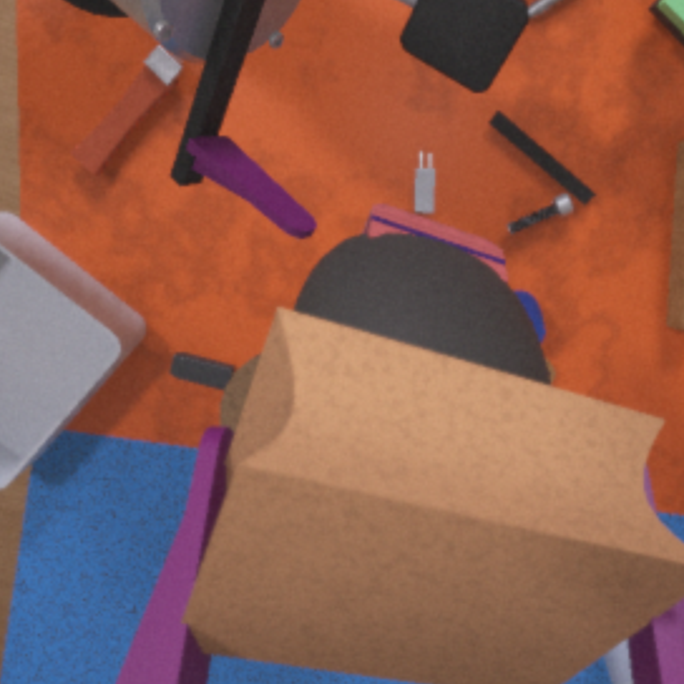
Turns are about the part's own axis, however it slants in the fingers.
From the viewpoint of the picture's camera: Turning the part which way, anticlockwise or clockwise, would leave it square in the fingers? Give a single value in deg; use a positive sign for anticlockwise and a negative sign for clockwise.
22

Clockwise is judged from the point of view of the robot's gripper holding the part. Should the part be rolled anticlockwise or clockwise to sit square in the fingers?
Anticlockwise

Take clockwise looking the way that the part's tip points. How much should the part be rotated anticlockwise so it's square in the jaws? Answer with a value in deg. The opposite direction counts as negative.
22
